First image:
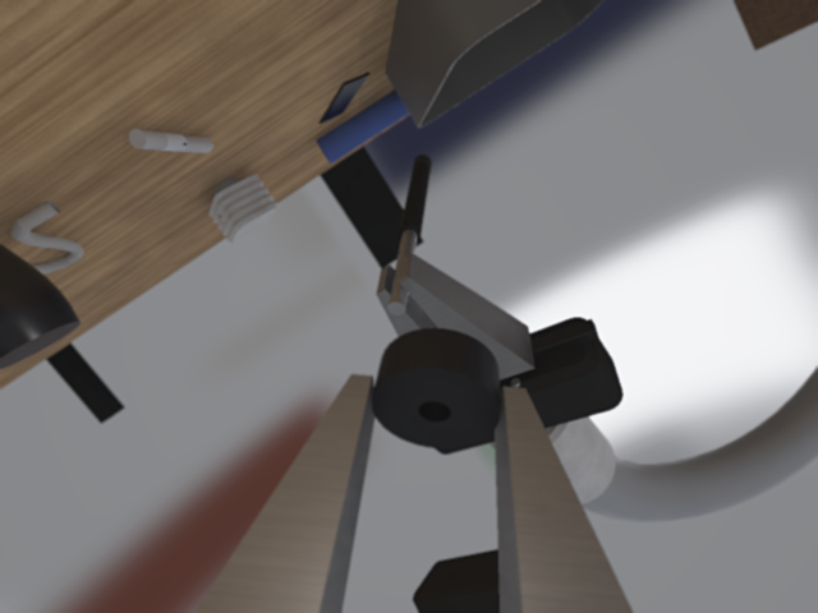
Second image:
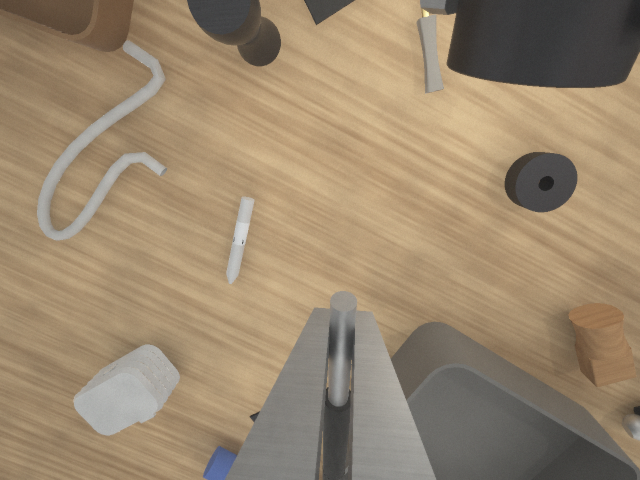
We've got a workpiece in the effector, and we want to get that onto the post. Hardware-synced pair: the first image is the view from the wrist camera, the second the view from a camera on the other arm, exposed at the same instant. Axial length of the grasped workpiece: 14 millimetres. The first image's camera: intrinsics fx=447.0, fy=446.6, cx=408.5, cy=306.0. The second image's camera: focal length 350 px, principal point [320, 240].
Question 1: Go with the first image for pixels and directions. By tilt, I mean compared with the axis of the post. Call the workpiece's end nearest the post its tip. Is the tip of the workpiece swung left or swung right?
It's swung right.
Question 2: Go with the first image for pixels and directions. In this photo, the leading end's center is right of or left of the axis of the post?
Right
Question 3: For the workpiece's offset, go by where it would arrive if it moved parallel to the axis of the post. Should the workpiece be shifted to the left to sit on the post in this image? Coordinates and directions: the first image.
Yes
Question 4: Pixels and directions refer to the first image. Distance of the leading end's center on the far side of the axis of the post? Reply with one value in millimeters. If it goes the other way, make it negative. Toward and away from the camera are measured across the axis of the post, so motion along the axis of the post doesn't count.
-34.3
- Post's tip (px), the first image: [396, 308]
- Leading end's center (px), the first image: [439, 370]
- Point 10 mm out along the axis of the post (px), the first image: [393, 325]
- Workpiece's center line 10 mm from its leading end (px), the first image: [435, 399]
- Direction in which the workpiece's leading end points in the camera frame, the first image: [0.13, -0.64, 0.76]
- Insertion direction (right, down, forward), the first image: [0.10, -0.68, 0.73]
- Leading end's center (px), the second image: [528, 69]
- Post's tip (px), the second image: [343, 301]
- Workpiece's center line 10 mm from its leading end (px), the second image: [547, 12]
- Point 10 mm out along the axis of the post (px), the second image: [345, 276]
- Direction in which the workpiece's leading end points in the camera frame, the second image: [0.00, 0.81, 0.59]
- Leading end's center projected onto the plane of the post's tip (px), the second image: [458, 273]
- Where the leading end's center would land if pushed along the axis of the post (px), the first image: [447, 248]
